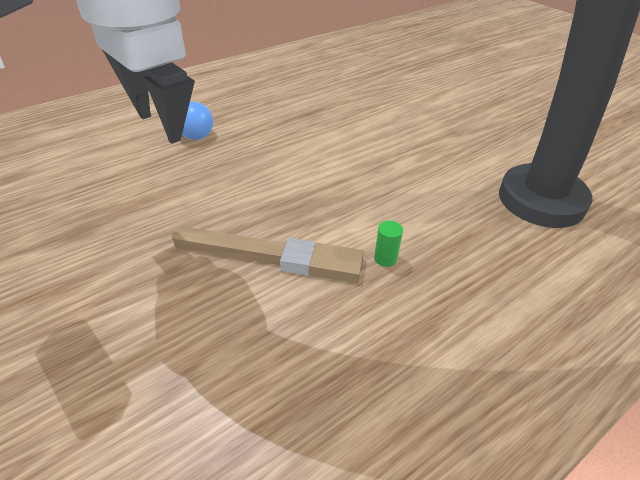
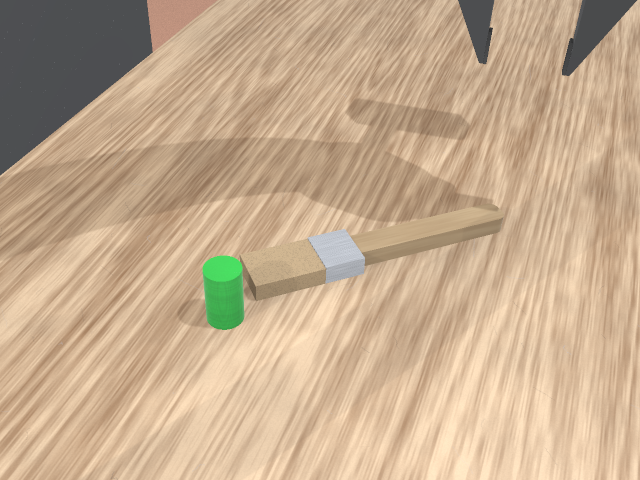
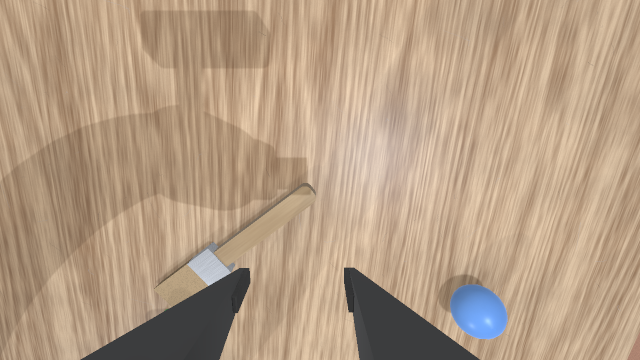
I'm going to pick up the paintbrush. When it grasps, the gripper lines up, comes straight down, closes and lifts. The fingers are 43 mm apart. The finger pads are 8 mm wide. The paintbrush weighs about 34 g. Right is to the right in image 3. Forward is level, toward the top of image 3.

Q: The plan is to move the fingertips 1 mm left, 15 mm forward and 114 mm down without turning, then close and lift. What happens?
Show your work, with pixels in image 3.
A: Open fingertips: (281, 182) and (330, 182)
Their height above the table: 6 mm
Way in: clear.
The fingers overlap it by 6 mm from their tips.
They only catch its edge, so the first finger pushes it aside.
Answer: A finger catches its edge, and pushes it aside.

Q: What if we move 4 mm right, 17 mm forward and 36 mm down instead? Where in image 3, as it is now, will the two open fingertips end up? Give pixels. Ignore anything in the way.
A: (271, 211) and (345, 211)

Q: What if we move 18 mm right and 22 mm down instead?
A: (293, 250) and (372, 250)
